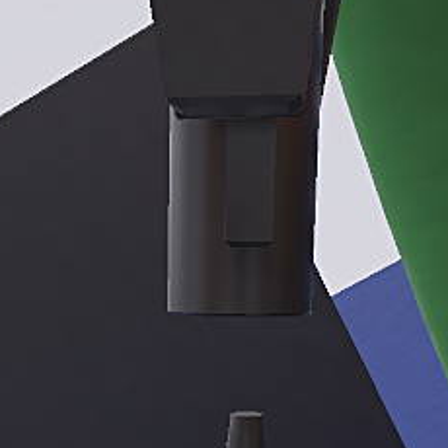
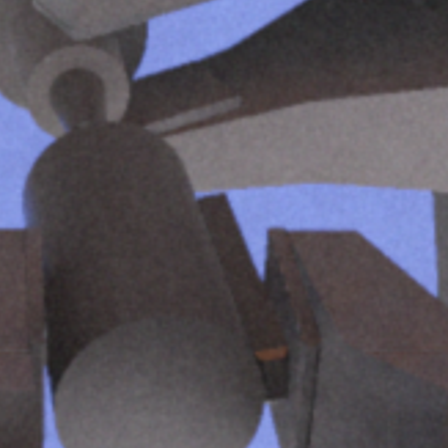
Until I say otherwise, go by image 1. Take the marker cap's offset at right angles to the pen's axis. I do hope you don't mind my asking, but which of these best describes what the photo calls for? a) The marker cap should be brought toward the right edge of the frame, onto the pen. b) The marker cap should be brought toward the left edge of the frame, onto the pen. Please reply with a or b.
a

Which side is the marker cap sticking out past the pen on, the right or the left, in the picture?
left
